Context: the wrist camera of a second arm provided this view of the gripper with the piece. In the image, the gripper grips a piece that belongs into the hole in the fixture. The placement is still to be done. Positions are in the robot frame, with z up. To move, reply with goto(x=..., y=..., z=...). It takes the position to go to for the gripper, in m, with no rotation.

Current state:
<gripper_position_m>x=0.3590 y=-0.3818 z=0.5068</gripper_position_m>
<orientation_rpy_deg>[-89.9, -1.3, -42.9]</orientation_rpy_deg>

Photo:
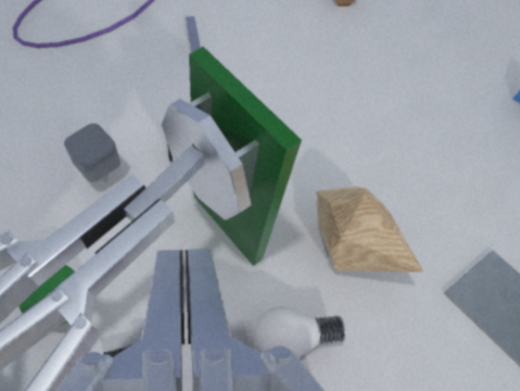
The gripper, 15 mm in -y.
goto(x=0.3590, y=-0.3968, z=0.5068)
